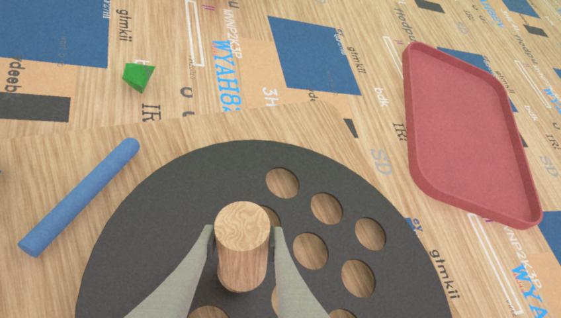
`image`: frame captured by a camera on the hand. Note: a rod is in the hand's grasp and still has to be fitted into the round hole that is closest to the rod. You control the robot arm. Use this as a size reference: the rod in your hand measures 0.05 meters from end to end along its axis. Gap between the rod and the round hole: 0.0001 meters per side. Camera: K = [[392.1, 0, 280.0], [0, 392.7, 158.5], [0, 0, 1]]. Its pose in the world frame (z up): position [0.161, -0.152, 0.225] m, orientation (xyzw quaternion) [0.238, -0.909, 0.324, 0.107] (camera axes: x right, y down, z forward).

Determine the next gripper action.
Tilt the rod's rear end 17° right and 2° down in the image, pivoting on its bottom. Move the rod 2.9 mm up in the image. Then push it straight in.
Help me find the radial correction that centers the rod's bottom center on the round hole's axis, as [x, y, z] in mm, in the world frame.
[1.0, -2.7, 0.0]
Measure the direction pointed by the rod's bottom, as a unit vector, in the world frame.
[-0.28, -0.08, -0.96]
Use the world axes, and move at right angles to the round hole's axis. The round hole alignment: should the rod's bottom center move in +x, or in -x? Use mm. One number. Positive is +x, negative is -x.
+1.0
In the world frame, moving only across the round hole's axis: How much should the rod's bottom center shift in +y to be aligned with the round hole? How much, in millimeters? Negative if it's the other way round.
-2.7
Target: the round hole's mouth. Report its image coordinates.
(238, 270)
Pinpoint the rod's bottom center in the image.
(243, 269)
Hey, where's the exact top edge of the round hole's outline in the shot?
(239, 250)
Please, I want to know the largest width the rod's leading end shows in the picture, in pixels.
45 px
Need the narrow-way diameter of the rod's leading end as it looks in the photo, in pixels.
43 px
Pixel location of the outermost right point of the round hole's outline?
(259, 273)
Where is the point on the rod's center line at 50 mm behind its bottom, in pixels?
(242, 225)
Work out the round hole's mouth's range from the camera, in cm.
23.2 cm
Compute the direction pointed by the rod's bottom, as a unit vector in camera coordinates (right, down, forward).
[-0.06, 0.60, 0.79]
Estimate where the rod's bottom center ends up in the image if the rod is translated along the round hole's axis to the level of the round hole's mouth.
(238, 275)
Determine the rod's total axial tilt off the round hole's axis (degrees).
17°
